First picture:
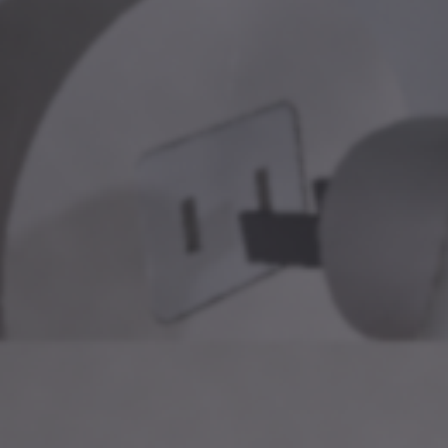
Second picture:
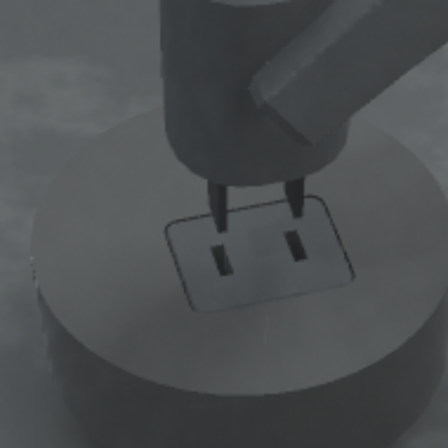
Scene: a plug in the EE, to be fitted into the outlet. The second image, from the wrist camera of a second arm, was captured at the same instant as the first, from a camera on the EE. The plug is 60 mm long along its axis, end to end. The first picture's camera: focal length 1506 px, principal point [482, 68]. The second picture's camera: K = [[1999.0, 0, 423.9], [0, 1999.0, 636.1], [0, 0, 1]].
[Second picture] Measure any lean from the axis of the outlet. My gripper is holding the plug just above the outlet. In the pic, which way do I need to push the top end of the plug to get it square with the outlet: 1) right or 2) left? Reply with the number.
2
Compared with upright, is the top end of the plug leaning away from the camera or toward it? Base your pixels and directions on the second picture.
toward
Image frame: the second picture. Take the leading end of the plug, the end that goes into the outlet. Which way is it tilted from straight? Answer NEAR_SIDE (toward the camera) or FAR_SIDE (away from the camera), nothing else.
FAR_SIDE
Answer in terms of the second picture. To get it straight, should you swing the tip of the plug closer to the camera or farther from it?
closer
